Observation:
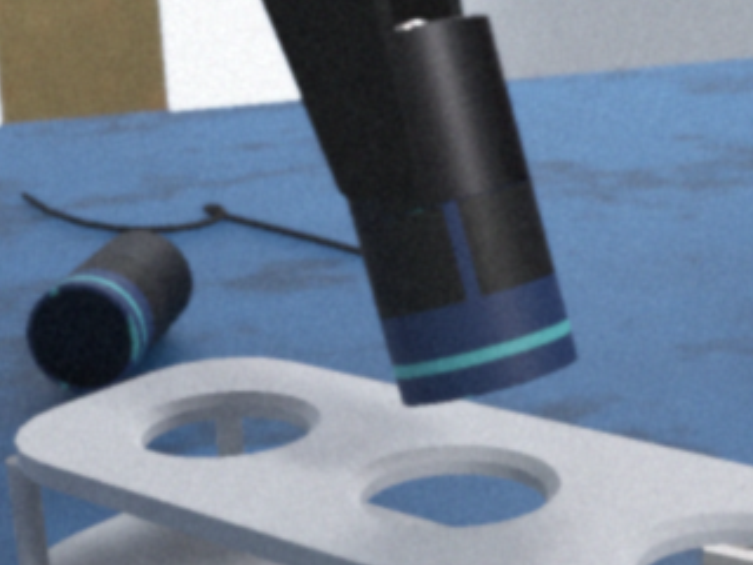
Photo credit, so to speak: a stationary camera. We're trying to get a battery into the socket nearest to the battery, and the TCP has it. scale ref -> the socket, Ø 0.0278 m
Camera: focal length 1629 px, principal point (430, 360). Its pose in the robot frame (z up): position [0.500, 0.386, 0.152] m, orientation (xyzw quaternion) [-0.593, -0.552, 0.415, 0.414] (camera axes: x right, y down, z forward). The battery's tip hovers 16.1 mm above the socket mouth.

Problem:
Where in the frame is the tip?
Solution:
(490, 382)
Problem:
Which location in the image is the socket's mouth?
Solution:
(453, 483)
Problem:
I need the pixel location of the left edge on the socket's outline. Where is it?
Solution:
(359, 486)
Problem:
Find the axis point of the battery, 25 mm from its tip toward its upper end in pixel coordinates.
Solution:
(444, 212)
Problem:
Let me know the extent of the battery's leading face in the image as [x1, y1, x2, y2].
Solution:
[402, 357, 578, 408]
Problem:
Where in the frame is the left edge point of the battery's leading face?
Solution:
(402, 405)
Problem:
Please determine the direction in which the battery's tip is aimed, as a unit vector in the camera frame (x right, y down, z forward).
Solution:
[0.26, 0.96, 0.10]
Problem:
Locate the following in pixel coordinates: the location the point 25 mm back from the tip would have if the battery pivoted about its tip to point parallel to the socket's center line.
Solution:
(486, 210)
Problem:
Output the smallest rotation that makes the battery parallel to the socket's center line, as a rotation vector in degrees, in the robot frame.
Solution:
[-13, 13, 0]
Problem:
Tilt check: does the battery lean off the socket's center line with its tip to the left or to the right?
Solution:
Right
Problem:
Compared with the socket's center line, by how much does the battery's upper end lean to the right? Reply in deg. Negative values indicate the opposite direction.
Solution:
-13
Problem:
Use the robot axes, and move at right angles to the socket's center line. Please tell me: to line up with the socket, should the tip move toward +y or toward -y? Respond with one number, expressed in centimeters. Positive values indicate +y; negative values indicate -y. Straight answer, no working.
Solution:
-0.57
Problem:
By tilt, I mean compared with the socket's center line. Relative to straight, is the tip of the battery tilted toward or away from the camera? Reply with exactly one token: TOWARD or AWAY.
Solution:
TOWARD
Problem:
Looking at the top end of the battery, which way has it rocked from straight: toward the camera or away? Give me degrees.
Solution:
Away from the camera, 12°
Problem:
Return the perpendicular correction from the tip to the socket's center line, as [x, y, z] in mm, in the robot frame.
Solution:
[-1.9, -5.7, 0.0]
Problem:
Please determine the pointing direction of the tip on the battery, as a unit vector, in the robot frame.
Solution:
[0.22, 0.22, -0.95]
